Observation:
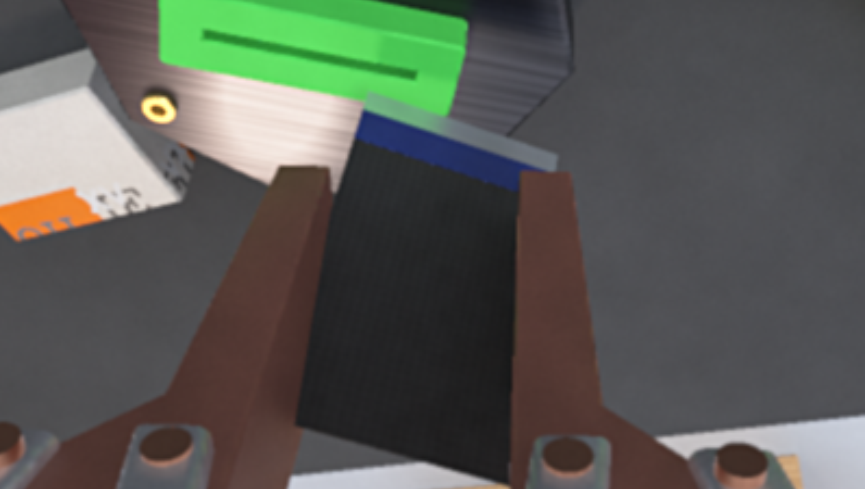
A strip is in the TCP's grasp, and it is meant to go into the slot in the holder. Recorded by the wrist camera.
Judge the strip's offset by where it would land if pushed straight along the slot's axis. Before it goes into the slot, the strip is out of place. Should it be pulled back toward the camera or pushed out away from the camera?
Pulled back

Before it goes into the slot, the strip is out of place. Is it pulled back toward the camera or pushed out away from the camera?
Pushed out
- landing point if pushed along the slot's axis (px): (465, 104)
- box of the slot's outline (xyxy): [202, 29, 416, 81]

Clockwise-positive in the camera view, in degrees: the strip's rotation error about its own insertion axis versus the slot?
5°

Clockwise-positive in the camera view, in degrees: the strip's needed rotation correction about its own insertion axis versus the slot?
-5°
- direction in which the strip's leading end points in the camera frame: [0.13, -0.76, 0.64]
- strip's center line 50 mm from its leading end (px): (400, 404)
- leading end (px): (463, 124)
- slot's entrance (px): (310, 56)

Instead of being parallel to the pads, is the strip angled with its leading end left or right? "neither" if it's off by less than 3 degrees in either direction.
right
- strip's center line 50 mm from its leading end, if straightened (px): (442, 411)

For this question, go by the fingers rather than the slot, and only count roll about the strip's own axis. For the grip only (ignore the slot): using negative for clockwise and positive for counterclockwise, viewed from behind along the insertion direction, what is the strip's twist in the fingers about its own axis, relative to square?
-18°

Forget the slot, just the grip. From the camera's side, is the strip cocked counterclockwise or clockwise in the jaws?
clockwise
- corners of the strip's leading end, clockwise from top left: (372, 92), (553, 153), (552, 156), (371, 95)
